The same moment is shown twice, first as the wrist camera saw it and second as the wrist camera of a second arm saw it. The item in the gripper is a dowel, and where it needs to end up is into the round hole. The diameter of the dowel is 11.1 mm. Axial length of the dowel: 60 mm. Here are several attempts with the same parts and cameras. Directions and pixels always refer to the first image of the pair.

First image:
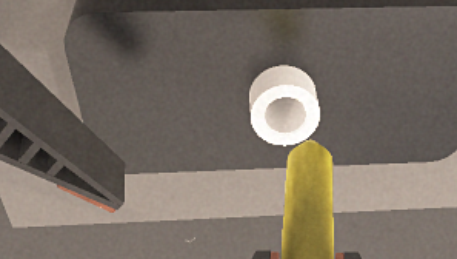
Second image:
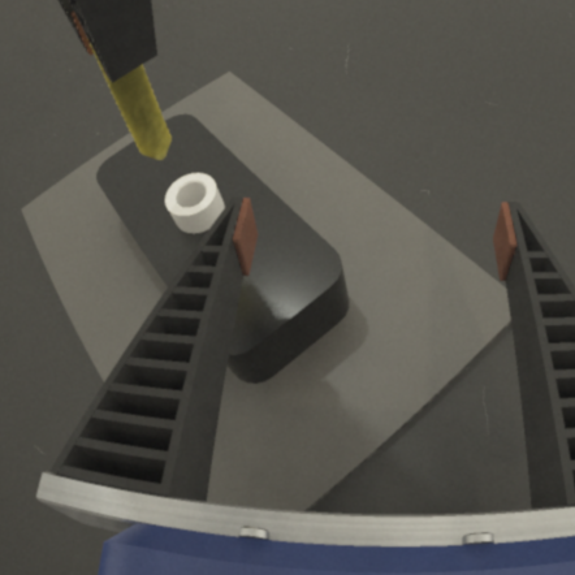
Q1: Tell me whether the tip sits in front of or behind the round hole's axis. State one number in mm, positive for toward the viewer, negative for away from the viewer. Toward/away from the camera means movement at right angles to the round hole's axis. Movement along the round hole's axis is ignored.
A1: 1.8

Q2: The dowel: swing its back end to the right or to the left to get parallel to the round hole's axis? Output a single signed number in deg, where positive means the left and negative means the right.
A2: -7

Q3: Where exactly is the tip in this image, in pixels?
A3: (310, 146)

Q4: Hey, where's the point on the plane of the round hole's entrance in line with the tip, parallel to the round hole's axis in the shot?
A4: (303, 107)

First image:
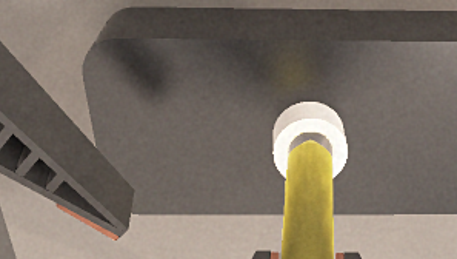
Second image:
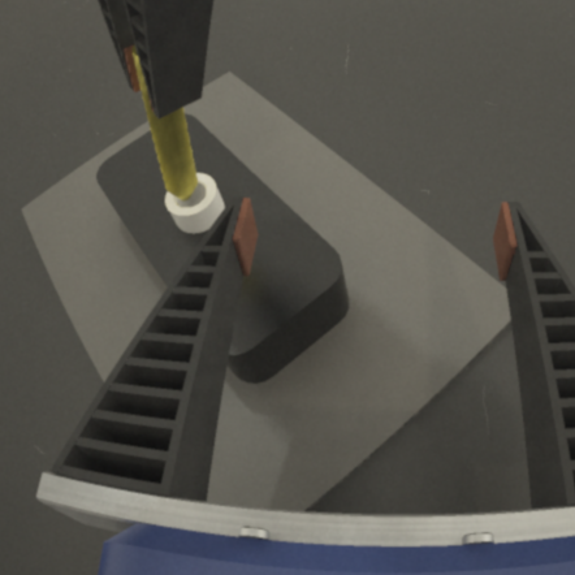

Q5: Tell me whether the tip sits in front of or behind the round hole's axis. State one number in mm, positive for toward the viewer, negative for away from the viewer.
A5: 2.2

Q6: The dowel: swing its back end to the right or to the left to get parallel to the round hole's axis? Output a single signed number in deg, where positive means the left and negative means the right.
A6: -4

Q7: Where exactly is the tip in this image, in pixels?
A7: (310, 146)

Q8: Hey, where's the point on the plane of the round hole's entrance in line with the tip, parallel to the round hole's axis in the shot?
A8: (310, 145)

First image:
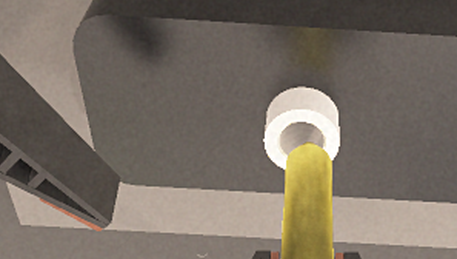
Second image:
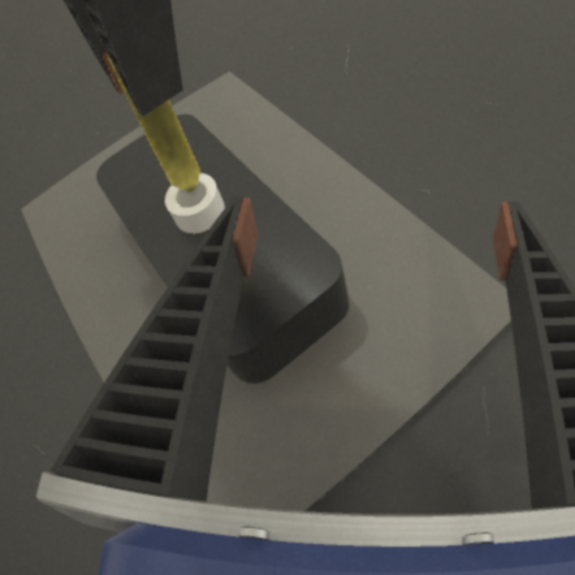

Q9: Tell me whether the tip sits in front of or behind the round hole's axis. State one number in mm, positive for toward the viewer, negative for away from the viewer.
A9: -1.6

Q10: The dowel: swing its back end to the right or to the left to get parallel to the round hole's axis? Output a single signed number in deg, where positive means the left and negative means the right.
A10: 0

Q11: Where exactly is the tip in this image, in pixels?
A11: (309, 148)

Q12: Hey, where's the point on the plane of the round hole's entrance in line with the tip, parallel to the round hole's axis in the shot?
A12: (309, 147)
